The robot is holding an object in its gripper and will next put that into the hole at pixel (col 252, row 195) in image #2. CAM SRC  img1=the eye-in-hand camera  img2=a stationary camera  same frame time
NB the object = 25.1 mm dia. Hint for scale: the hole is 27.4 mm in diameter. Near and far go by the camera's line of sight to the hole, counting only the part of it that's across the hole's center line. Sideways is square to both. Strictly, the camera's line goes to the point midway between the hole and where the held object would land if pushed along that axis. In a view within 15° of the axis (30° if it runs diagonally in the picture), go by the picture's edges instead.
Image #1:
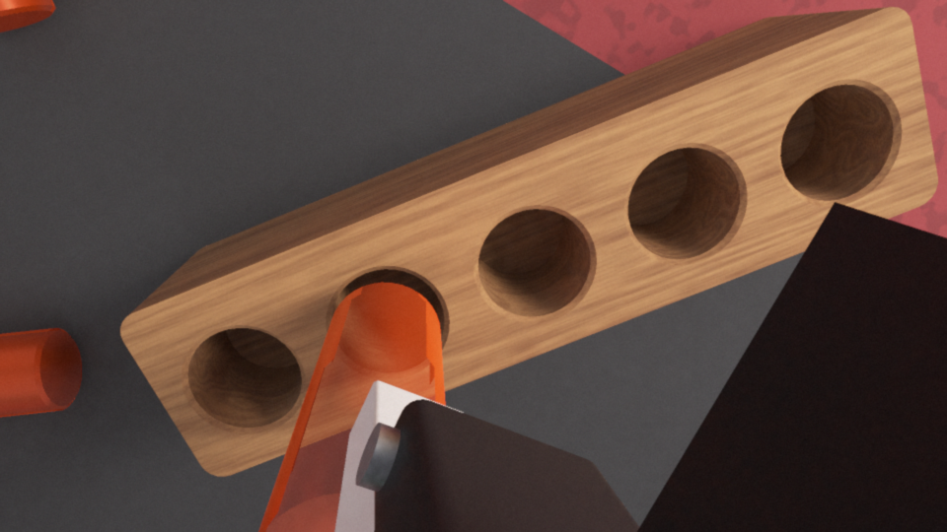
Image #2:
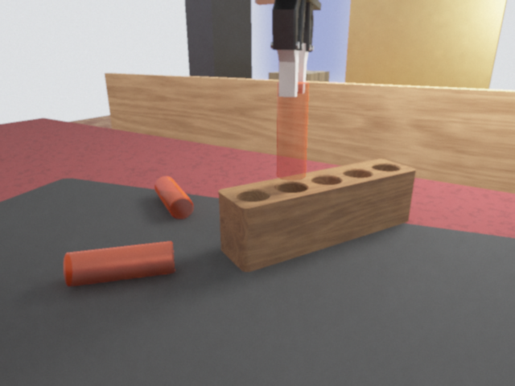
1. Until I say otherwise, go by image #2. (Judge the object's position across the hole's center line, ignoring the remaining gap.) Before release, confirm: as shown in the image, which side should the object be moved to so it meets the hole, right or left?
Left

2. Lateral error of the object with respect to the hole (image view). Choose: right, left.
Right

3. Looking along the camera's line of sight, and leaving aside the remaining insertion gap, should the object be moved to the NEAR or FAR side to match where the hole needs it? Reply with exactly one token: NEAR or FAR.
NEAR

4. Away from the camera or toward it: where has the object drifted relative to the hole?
Away from it

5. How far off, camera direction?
22 mm too far from the camera.
